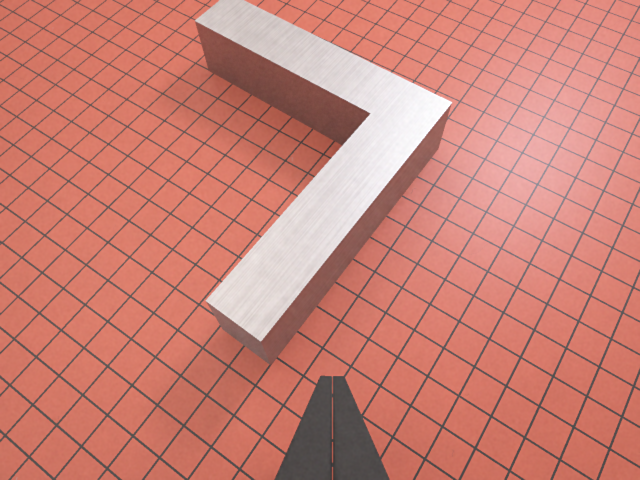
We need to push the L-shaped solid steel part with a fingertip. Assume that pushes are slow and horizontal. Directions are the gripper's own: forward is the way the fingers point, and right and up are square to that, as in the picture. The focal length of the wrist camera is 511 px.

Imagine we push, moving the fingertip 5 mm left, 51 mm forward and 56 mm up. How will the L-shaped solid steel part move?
It slides, and turns clockwise by about 10° (seen from above).
